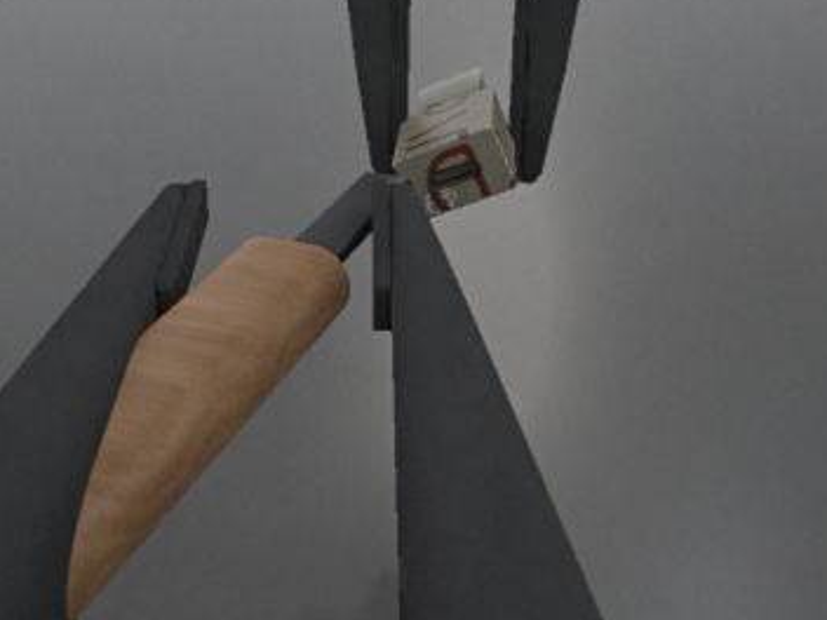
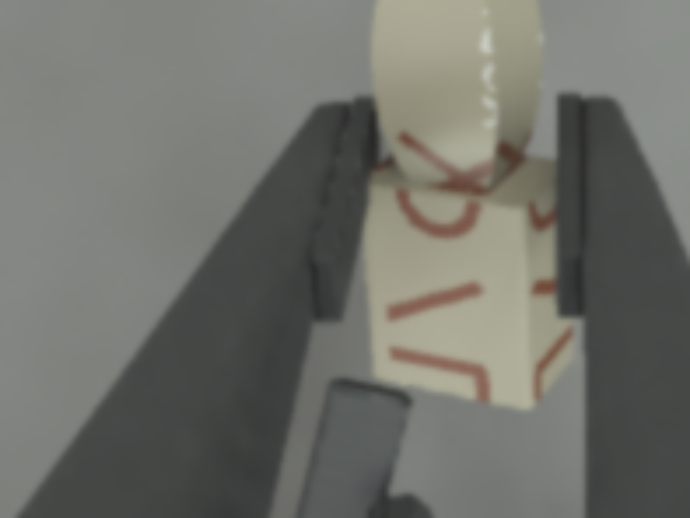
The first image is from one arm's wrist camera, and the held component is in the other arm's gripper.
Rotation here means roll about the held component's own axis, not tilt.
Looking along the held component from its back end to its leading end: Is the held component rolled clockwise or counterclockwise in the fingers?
clockwise
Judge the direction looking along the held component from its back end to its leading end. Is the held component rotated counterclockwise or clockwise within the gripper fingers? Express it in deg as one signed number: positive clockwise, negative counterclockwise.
23
